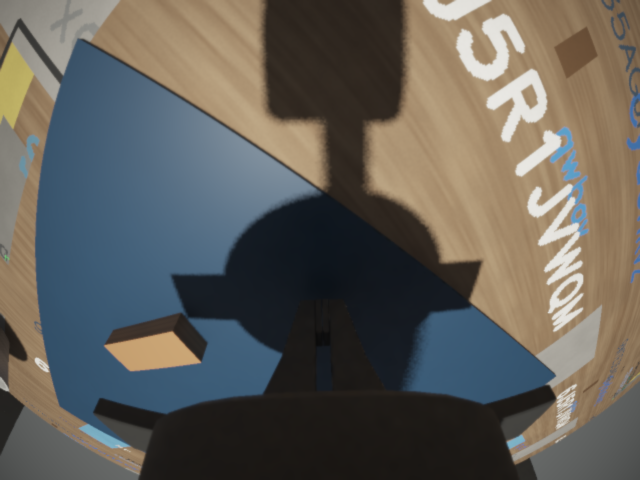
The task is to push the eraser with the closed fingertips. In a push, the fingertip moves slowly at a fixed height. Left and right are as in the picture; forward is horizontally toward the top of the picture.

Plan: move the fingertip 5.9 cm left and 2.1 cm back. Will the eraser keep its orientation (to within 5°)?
Yes

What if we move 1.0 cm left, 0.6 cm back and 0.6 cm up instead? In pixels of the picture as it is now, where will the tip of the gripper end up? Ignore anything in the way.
[295, 329]

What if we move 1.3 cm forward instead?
[322, 279]

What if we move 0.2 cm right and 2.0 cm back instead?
[325, 340]

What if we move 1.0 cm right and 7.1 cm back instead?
[338, 397]

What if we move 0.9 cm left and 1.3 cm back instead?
[300, 329]
